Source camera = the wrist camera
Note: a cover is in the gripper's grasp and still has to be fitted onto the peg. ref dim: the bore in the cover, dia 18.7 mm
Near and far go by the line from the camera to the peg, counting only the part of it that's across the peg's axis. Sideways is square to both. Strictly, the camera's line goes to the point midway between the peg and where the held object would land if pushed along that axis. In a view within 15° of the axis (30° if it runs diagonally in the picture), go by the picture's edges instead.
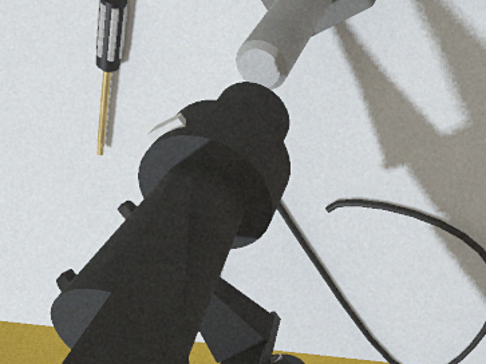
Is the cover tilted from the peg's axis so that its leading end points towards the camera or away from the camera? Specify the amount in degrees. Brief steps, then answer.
If it were straight, the cover would be seen about 39° from end-on
It's seen about 35° from end-on
Its back end leans 39 - 35 = 4° towards the camera, so its leading end points away from the camera
Answer: away, 4 degrees

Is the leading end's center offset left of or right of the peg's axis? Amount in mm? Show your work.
Leading end at (253, 116), peg at (259, 68)
Gap along the axis ≈ 23.2 mm
Pushed straight on, it lands at (277, 77)
Its miss has a component of 19.8 px right
Scale that way ≈ 3.2 px/mm
Offset = 19.8 / 3.2 = 6.2 mm
Answer: right, 6.2 mm

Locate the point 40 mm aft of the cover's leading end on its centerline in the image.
(203, 198)

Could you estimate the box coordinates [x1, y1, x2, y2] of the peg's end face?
[239, 48, 279, 87]

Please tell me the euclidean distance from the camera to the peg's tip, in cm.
19.4 cm

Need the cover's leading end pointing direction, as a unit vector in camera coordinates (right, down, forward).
[0.22, -0.64, 0.73]

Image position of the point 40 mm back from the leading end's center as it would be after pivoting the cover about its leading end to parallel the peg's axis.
(198, 204)
